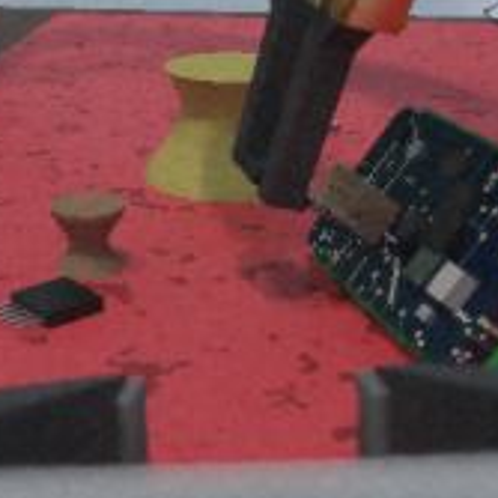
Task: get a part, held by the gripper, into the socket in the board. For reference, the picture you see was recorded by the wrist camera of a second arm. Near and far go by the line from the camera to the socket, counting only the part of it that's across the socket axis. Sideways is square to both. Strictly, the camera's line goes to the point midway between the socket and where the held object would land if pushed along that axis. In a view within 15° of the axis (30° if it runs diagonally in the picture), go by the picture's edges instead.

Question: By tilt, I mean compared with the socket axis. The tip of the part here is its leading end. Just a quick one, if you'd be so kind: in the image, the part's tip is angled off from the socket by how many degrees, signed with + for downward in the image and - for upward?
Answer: -3°
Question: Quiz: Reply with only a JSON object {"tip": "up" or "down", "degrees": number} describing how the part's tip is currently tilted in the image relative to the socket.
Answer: {"tip": "up", "degrees": 3}
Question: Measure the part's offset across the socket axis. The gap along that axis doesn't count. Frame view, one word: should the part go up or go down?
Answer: up
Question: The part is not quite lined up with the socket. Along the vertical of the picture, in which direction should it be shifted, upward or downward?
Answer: Upward
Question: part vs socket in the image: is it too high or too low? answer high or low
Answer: low
